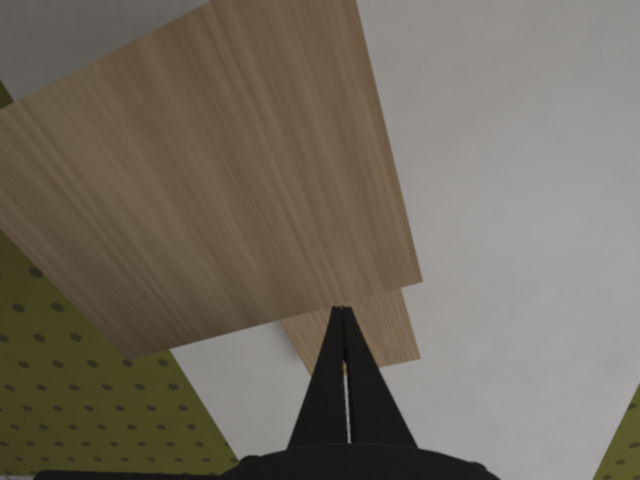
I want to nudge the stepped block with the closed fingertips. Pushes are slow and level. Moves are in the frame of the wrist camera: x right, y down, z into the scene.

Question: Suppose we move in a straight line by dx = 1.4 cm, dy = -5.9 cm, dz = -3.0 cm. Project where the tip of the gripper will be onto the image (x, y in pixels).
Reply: (401, 121)

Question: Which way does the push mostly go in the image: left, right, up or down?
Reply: up

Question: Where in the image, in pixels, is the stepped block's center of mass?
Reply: (288, 218)

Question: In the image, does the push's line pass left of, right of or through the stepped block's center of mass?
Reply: Right of it

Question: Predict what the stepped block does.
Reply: It slides, and turns counterclockwise by about 25° (seen from above).

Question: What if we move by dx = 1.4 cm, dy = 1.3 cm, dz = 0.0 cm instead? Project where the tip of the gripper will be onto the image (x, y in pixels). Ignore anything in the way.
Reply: (378, 346)

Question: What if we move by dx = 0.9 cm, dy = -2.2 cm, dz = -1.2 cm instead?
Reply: (370, 256)

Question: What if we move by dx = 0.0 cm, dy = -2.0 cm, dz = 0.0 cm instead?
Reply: (341, 258)

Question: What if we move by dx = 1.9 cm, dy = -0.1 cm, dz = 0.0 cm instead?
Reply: (392, 310)

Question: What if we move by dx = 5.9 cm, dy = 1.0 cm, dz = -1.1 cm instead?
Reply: (518, 350)

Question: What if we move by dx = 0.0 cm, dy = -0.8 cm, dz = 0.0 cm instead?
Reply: (341, 290)
